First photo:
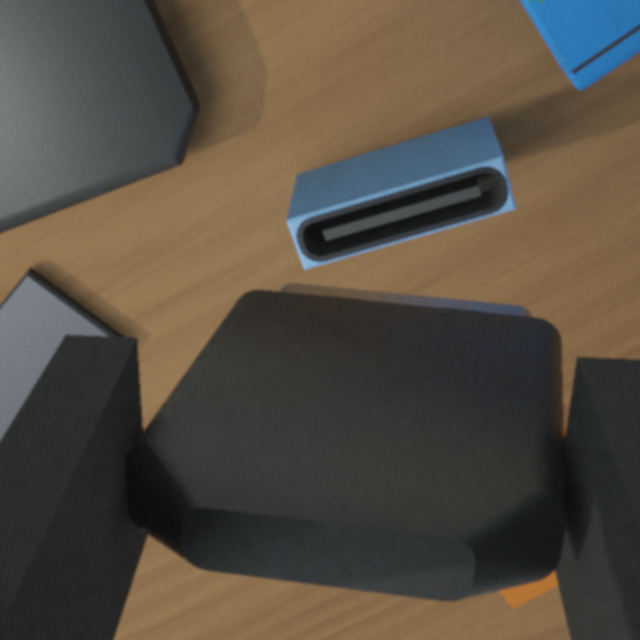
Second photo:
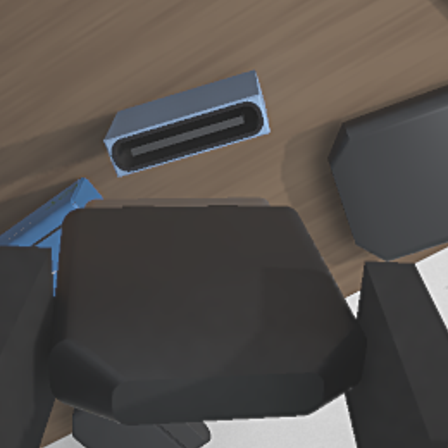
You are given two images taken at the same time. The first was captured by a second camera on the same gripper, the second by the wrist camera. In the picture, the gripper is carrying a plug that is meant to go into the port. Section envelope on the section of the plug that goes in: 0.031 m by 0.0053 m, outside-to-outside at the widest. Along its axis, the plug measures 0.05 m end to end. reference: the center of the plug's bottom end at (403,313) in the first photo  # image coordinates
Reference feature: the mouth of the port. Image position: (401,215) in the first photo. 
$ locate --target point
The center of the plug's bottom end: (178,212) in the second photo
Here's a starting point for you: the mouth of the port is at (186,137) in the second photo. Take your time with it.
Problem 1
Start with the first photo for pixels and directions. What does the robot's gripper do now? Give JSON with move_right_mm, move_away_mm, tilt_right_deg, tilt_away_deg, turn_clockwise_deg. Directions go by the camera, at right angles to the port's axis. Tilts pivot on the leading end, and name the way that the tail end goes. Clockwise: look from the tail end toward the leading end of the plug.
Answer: {"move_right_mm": 0.4, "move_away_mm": 1.1, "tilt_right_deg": 8, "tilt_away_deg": 2, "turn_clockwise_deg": -20}
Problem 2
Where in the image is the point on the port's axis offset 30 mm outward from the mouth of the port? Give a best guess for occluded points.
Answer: (405,292)
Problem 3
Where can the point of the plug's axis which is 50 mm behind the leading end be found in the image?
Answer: (325,554)
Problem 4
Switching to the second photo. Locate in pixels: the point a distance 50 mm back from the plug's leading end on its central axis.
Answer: (219,398)
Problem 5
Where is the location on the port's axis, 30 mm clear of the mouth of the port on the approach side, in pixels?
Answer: (178,187)
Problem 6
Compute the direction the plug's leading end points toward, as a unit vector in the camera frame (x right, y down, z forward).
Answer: [-0.15, -0.48, 0.86]
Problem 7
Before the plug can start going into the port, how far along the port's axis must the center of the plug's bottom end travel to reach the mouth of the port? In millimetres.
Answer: 39 mm
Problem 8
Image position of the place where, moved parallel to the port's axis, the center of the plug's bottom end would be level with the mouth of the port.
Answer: (188,142)
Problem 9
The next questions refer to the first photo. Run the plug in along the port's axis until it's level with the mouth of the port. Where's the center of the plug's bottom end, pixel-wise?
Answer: (398,208)
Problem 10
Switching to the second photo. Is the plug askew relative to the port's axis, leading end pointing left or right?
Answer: left
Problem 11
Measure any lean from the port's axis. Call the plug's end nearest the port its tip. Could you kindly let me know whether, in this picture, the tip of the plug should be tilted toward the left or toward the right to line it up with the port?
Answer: The tip should be tilted toward the right.
